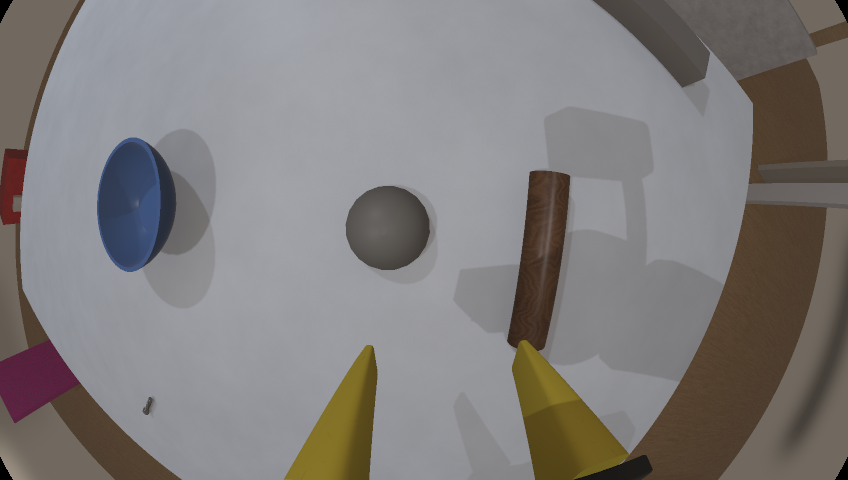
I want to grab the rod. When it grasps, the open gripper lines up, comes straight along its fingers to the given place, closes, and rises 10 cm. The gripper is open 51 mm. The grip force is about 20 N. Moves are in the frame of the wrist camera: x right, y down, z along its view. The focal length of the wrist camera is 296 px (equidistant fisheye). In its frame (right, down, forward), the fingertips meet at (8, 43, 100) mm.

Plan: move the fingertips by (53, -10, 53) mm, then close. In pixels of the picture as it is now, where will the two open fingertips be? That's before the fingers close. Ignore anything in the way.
(491, 301) and (575, 295)

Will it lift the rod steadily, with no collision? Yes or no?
Yes
